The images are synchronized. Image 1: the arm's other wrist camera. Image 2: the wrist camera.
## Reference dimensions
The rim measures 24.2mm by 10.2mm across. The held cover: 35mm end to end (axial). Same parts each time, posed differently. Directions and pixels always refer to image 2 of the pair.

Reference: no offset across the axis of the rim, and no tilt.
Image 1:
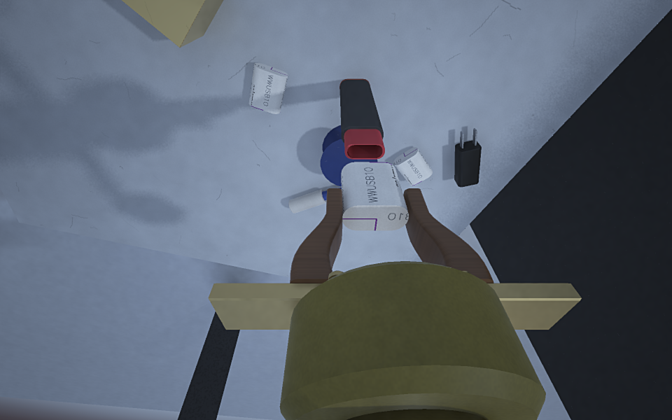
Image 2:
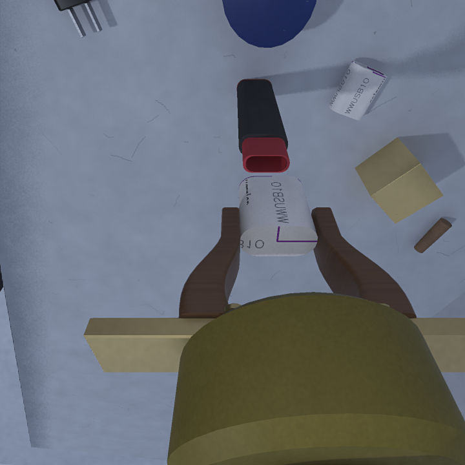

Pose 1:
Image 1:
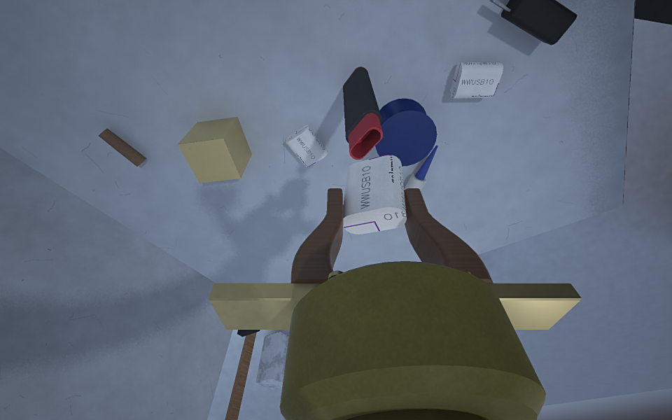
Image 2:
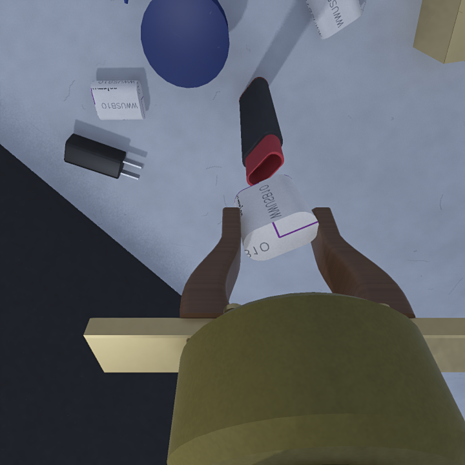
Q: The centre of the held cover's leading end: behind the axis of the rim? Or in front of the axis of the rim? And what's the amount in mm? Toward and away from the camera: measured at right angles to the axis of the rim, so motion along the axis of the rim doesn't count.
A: 1.8 mm in front
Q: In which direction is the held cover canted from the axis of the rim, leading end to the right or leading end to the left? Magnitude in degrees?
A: 7° left
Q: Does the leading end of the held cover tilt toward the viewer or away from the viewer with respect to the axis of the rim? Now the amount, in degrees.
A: 7° away
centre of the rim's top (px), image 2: [264, 170]

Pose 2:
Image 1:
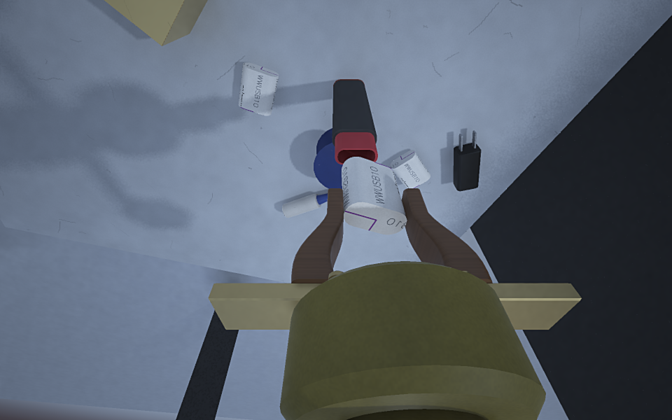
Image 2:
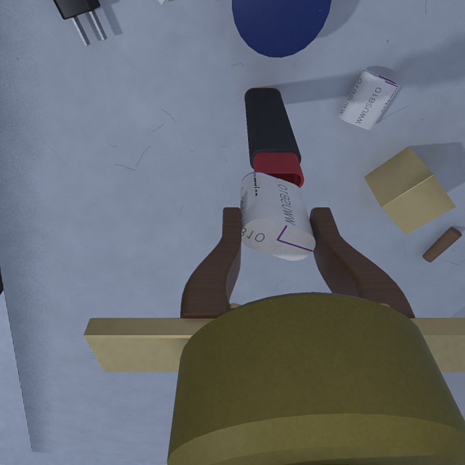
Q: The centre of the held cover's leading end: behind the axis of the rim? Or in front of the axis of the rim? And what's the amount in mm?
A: 3.7 mm in front
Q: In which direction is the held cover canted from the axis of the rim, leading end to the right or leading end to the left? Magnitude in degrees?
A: 0°
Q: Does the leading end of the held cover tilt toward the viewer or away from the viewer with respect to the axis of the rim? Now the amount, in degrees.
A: 2° away
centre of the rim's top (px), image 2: [279, 181]

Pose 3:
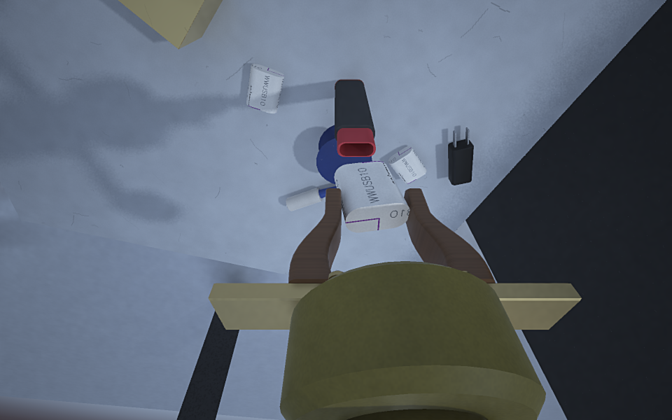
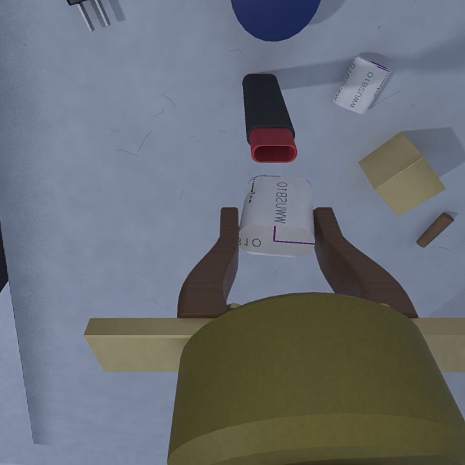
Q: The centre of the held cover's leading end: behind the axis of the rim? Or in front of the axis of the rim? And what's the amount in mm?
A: 1.9 mm behind
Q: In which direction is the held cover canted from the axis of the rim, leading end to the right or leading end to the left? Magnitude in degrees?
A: 8° right
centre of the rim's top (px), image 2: [274, 153]

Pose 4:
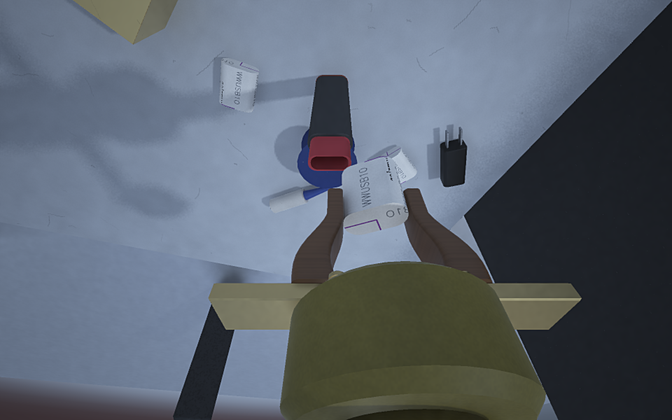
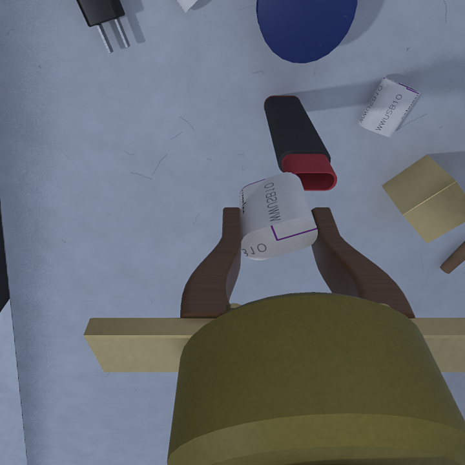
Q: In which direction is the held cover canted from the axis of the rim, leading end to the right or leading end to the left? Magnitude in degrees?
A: 0°
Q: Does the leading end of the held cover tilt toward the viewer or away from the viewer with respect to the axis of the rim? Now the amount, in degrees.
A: 0°
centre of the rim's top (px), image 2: [311, 181]
